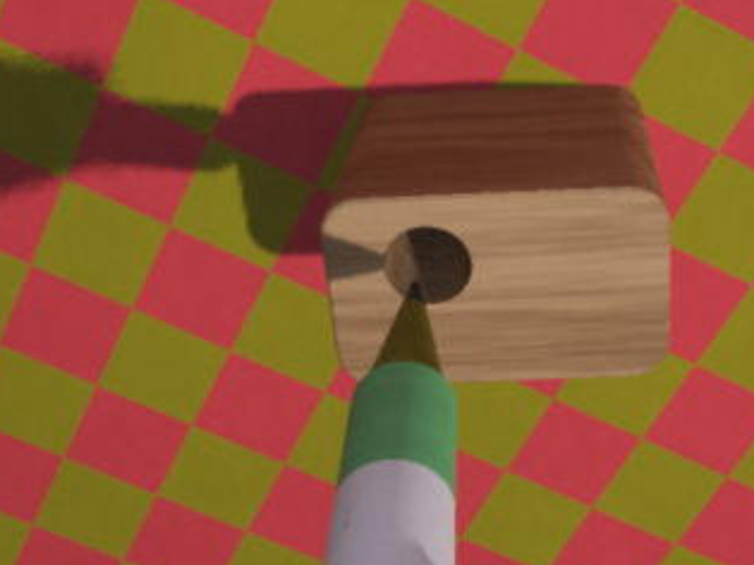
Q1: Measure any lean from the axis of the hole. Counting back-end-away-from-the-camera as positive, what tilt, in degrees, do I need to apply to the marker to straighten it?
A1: 2 degrees
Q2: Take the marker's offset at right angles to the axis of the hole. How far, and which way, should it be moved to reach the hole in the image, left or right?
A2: 1.4 mm right
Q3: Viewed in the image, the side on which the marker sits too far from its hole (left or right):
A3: Left
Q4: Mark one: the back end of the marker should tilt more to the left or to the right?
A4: left
